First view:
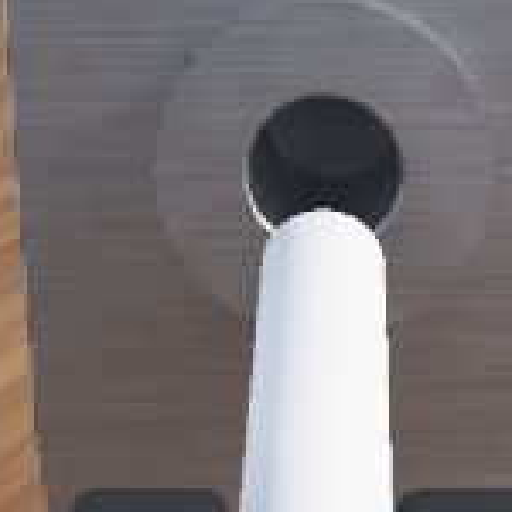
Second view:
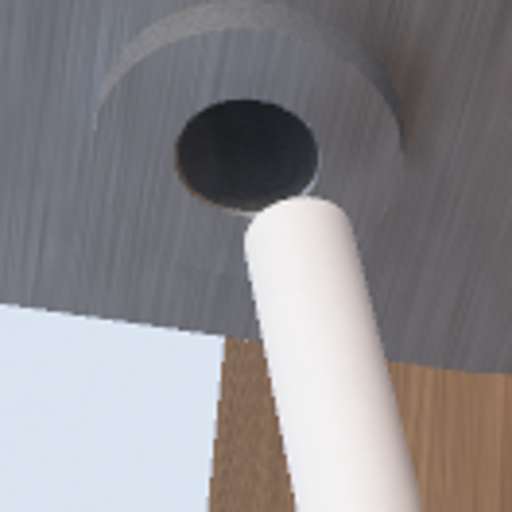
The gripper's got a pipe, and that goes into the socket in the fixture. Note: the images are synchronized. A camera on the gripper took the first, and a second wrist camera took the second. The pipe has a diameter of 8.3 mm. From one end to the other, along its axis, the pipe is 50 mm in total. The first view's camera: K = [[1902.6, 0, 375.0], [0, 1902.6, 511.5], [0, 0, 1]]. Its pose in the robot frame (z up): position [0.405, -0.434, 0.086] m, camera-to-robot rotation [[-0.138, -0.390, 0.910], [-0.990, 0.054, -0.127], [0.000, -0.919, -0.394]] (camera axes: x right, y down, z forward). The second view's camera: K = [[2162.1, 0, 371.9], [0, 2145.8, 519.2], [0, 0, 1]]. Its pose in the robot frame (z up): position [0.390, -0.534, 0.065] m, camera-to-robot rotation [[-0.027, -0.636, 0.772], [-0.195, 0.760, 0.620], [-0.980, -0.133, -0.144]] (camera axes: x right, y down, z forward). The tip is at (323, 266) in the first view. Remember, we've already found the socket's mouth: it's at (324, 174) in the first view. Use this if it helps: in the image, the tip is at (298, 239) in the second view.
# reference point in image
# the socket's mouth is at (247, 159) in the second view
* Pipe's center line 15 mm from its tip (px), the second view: (329, 375)

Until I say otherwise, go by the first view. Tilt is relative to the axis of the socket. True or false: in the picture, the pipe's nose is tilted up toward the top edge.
True

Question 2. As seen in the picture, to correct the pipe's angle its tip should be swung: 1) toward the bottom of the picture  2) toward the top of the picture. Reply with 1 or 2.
1
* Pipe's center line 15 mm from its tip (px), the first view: (320, 372)
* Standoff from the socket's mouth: 9 mm
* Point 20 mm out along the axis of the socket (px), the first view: (316, 248)
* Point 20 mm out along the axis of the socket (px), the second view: (237, 329)
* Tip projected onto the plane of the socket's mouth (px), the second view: (301, 166)

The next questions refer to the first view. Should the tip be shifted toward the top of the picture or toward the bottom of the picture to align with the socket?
Up
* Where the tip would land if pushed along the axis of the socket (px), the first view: (326, 232)
